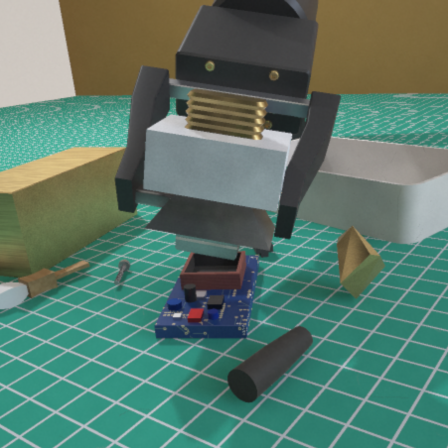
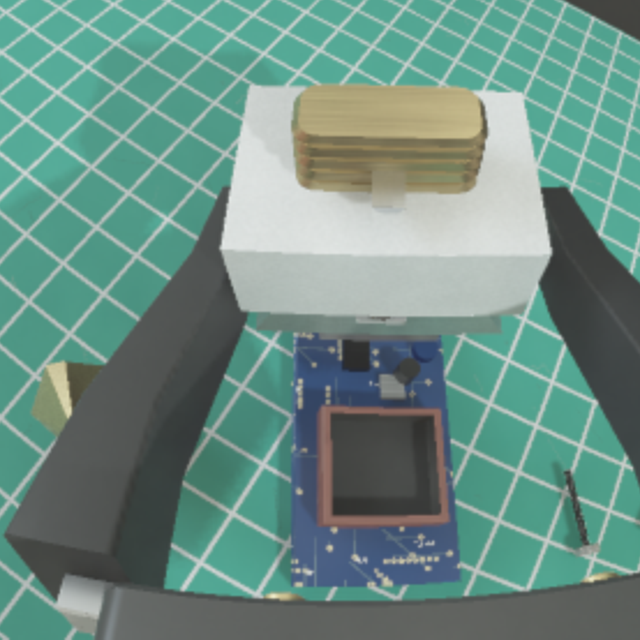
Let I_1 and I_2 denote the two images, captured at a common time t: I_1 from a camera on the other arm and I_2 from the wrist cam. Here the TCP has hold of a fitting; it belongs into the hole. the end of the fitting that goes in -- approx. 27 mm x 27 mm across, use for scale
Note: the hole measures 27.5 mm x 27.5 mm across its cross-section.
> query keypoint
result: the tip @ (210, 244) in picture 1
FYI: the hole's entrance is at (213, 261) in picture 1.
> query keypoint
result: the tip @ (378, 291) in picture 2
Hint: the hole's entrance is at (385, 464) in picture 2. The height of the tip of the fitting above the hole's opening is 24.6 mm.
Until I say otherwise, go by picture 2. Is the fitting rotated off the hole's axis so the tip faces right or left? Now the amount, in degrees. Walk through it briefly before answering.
Tip at (378, 291)
50 mm back along its center line: (386, 167)
If it were straight, that would be at (440, 174)
The difference has a component of 52.9 px left
At about 5.37 px/mm, that's 52.9 / 5.37 = 9.9 mm
Its rear end leans asin(9.9 / 50) = 11° that way, so its tip points right
Answer: 11° right

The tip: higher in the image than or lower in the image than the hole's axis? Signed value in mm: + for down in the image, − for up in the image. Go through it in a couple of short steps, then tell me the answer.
Tip at (378, 291), hole at (385, 464)
Gap along the axis ≈ 24.6 mm
Pushed straight in, it lands at (358, 329)
Its miss has a component of 133.4 px up in the image
Scale that way ≈ 3.55 px/mm
Offset = 133.4 / 3.55 = 37.6 mm
Answer: -37.6
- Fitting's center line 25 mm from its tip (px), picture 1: (216, 191)
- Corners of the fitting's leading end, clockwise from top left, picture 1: (189, 229), (242, 238), (234, 260), (176, 249)
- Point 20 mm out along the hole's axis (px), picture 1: (210, 226)
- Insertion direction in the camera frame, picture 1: [0.07, 0.90, 0.42]
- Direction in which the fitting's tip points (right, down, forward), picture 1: [-0.12, 0.88, 0.46]
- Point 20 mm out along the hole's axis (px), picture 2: (406, 448)
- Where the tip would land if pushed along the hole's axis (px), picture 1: (214, 292)
